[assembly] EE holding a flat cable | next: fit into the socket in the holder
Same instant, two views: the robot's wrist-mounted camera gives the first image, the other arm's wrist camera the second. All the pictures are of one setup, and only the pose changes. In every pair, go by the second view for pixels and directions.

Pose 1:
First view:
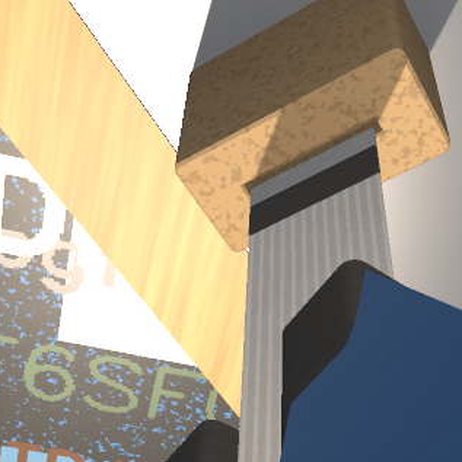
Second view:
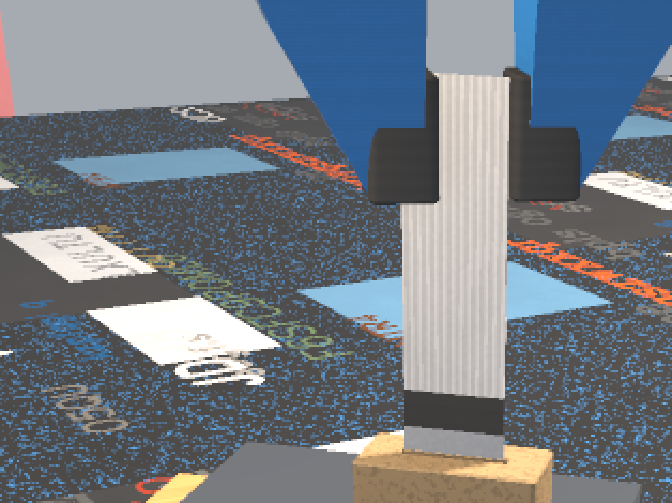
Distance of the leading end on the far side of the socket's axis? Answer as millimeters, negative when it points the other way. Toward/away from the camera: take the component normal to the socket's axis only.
0
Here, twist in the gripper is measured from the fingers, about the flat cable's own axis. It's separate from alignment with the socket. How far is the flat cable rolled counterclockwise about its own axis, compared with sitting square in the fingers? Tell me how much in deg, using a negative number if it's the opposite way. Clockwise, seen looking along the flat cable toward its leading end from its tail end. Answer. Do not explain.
-25
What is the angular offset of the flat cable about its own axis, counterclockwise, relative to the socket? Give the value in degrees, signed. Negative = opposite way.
0
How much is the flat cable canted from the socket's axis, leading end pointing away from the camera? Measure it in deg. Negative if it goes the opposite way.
0
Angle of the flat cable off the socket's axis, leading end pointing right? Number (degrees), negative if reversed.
0

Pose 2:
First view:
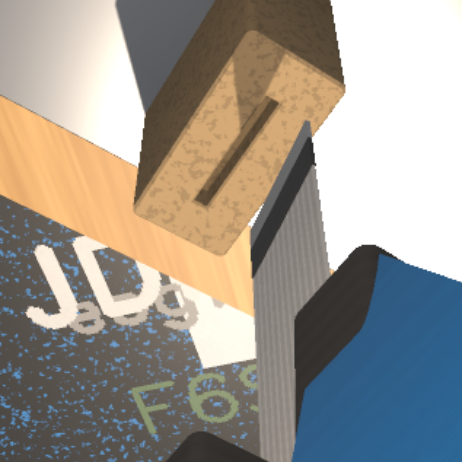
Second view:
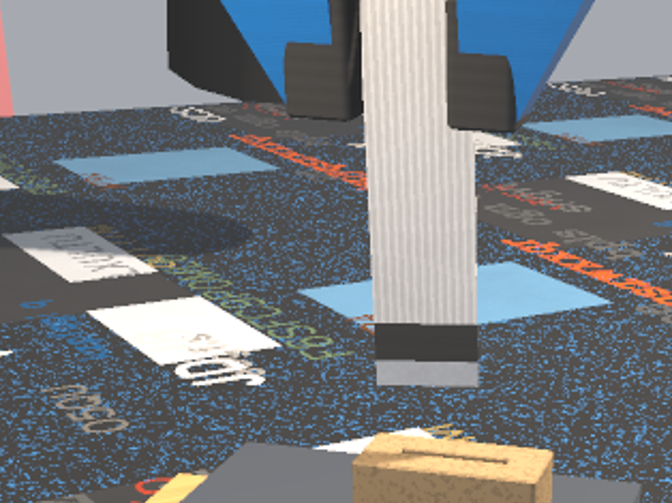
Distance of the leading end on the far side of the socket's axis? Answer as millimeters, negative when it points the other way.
4
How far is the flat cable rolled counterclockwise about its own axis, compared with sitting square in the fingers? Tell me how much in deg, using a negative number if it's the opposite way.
11
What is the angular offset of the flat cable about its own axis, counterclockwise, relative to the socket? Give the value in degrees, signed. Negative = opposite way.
9
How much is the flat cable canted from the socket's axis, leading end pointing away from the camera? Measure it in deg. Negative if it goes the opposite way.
0
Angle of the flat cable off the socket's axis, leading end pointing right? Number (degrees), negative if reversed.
1

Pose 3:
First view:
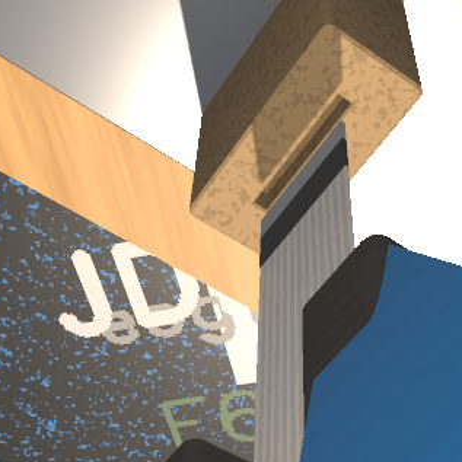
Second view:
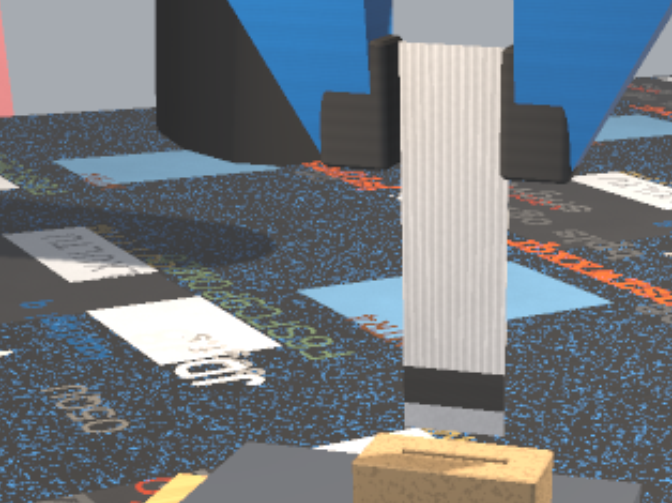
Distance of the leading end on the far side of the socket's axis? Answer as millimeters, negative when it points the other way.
0
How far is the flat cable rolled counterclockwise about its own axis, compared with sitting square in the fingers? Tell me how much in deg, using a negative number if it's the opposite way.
0
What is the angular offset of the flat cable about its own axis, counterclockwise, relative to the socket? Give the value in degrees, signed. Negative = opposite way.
0
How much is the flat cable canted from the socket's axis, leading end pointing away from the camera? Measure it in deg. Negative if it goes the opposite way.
0
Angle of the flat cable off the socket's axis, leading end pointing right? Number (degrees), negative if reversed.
0

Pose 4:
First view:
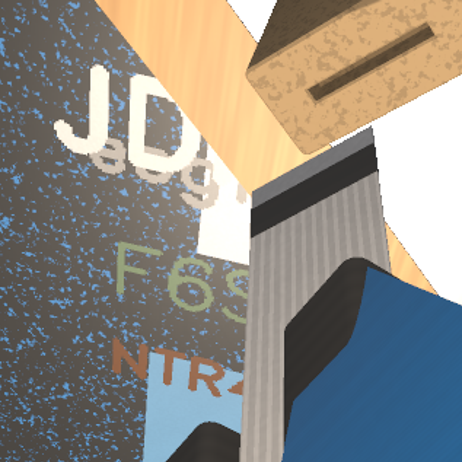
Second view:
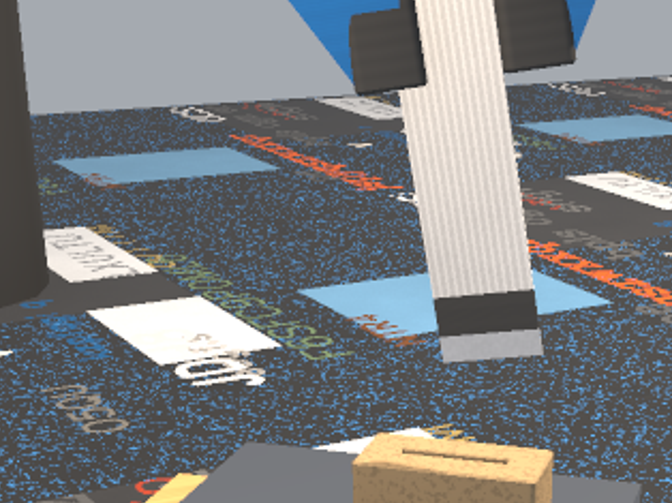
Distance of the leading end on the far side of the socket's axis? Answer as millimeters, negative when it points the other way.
-1
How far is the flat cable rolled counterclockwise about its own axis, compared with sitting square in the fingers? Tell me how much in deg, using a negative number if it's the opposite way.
-23
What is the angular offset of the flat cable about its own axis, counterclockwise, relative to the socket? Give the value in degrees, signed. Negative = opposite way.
-3
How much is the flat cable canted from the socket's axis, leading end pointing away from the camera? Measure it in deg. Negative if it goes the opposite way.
-6
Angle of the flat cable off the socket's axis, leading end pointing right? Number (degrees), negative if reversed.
9

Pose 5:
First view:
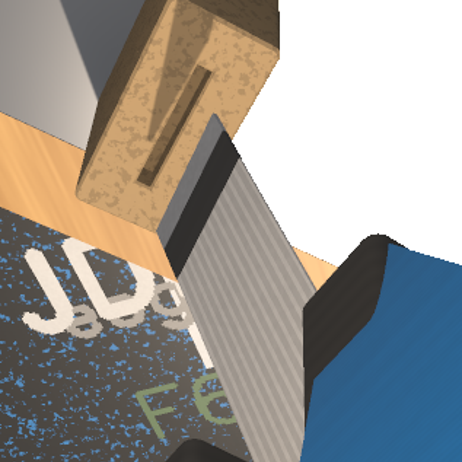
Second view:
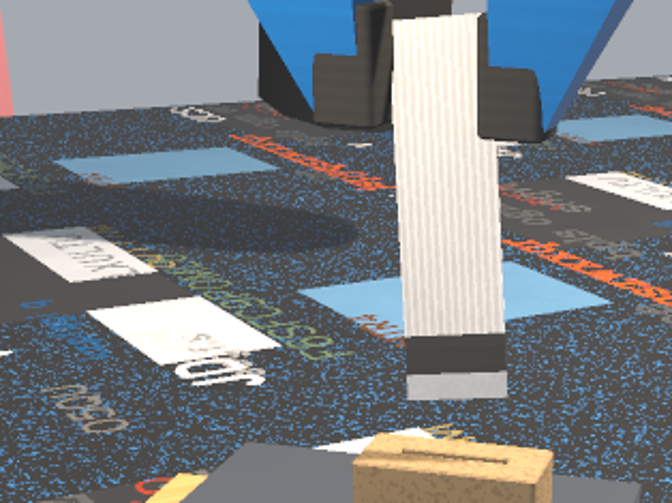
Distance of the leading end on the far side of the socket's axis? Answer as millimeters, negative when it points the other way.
2
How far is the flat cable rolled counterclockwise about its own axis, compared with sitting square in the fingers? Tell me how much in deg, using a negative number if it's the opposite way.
5
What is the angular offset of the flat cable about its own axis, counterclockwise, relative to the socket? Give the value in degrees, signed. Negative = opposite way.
1
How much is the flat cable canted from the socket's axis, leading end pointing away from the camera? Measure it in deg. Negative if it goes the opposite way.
-17
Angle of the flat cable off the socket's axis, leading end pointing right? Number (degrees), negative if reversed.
3
